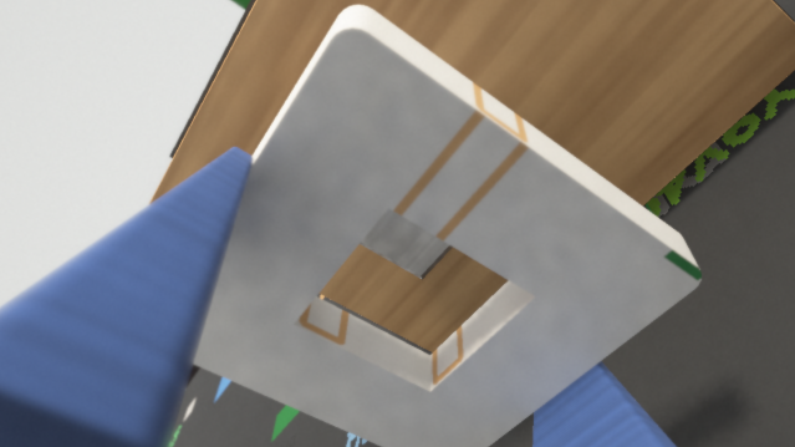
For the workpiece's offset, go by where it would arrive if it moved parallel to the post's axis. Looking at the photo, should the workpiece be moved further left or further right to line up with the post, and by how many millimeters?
Further left, 1.1 mm
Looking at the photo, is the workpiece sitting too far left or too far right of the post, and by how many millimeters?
Too far right, 1.1 mm
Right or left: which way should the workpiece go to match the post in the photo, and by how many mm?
Left, 1.1 mm
